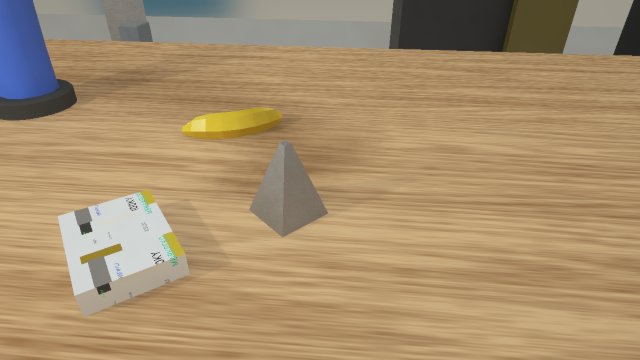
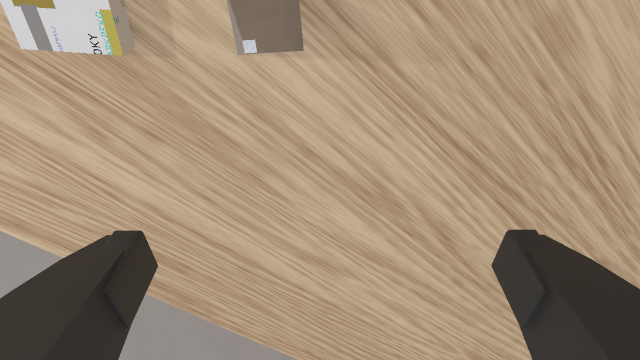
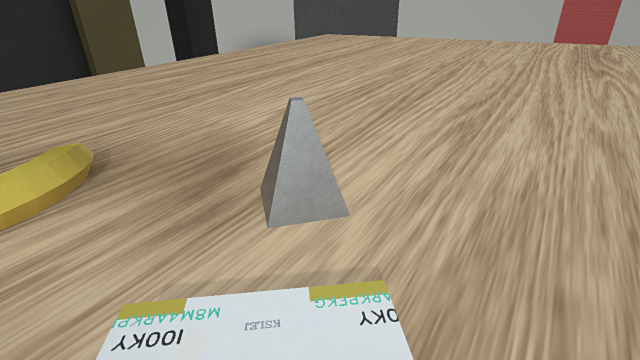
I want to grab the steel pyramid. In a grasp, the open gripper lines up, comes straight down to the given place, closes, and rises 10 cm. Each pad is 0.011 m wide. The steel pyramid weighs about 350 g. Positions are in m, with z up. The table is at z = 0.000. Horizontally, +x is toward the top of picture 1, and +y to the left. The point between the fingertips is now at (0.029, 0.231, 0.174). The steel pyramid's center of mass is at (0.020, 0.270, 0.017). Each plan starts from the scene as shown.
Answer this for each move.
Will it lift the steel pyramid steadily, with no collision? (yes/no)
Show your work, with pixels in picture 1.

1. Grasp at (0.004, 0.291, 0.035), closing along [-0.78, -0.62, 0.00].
Open fingertips: (224, 159) and (292, 213)
Their height above the table: 0.035 m
Way in: clear.
Between the pads: nothing. They close 0.010 m to the side of it.
Answer: no

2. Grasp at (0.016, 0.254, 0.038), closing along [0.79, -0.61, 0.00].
Open fingertips: (265, 199) and (343, 149)
Their height above the table: 0.038 m
Way in: clear.
The fingers overlap it by 0.006 m from their tips.
They only catch its edge, so the first finger pushes it aside.
Answer: no

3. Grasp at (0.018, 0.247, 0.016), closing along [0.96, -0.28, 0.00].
Open fingertips: (299, 231) and (333, 167)
Their height above the table: 0.016 m
Way in: clear.
The fingers overlap it by 0.011 m from their tips.
They meet a corner or a slope.
That's too steep for friction to hold.
Answer: no
